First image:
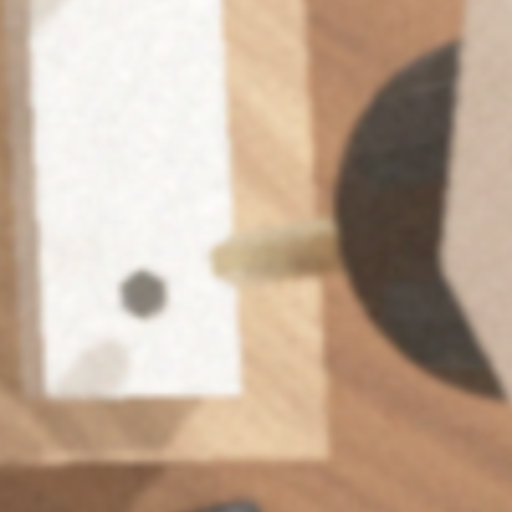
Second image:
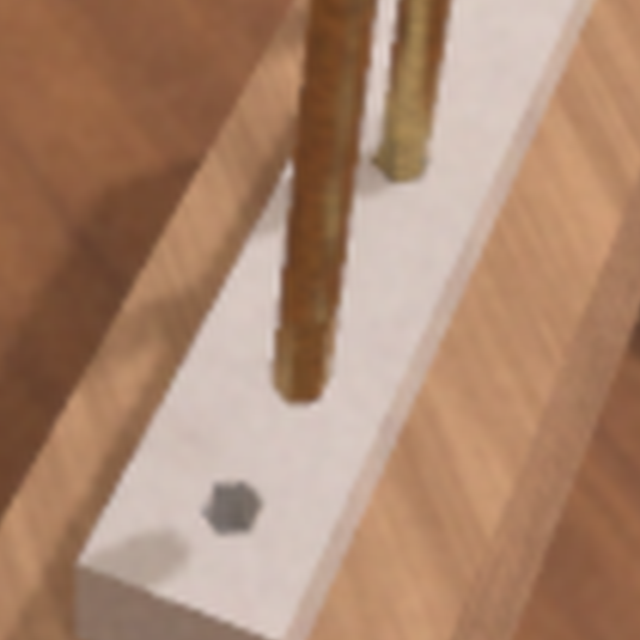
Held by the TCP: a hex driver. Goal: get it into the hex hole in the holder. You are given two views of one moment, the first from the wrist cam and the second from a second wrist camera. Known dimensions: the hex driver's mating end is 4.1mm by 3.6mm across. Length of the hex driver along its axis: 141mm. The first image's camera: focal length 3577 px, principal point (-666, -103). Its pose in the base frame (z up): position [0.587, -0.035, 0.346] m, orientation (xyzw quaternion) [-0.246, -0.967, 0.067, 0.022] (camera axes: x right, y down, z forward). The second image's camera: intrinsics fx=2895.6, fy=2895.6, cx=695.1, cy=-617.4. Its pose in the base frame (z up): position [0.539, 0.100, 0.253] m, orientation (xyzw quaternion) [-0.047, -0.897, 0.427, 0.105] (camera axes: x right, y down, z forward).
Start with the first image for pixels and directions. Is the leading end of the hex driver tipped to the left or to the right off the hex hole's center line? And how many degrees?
0.0°
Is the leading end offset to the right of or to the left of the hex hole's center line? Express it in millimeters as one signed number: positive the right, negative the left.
3.3
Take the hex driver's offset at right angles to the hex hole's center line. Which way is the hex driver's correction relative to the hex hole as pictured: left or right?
Left
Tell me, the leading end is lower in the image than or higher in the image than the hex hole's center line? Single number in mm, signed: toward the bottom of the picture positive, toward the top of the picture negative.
-2.1
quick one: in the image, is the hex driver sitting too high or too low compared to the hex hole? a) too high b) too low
a
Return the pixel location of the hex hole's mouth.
(143, 295)
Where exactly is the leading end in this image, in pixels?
(231, 261)
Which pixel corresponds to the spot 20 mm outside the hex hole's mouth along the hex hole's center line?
(206, 287)
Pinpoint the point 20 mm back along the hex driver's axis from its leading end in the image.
(304, 249)
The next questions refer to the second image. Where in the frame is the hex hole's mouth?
(231, 506)
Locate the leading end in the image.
(300, 383)
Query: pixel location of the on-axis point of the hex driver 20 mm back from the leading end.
(320, 206)
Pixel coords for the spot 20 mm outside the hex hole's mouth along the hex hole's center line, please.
(246, 345)
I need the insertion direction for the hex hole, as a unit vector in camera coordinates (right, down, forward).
[-0.15, 0.78, 0.61]
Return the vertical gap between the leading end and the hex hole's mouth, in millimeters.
14.6
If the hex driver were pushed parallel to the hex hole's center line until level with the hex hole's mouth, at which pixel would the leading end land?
(287, 498)
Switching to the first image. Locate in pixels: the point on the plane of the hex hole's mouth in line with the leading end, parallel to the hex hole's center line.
(184, 268)
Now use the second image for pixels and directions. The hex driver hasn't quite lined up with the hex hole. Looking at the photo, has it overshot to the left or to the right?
It has overshot to the right.
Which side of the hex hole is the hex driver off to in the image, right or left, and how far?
Right, 3.9 mm
